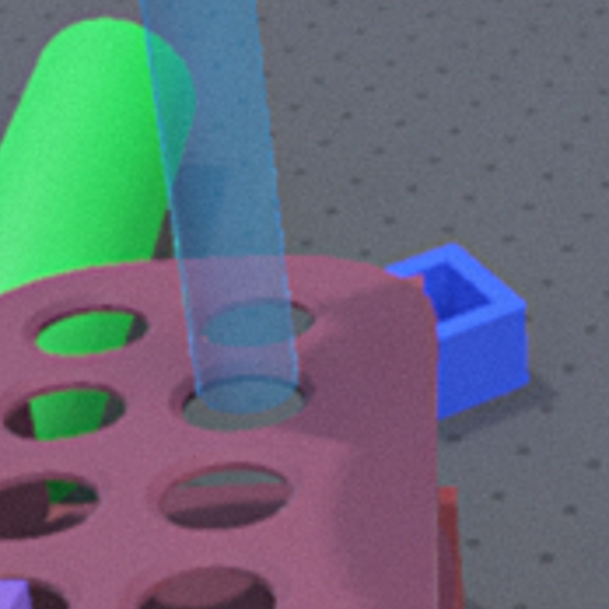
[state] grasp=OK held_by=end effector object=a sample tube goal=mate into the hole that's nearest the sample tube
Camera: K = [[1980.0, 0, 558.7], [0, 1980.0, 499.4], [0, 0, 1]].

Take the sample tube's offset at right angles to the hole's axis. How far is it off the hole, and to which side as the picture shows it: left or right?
0.8 mm to the right
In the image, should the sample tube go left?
Yes
